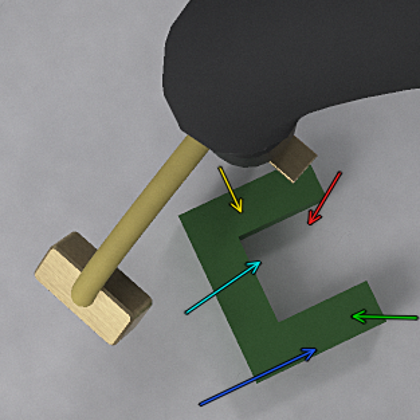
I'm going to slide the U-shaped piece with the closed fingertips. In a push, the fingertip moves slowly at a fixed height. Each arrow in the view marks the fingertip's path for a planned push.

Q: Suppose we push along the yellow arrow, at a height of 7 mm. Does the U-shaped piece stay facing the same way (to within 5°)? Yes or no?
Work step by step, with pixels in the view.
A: The push goes from [220, 168] to [240, 211].
In the view, it goes mostly down.
The center of mass is at [271, 274].
The push's line passes through the center of mass.
Pushing down, through the center of mass, slides it with almost no turn.
Answer: Yes
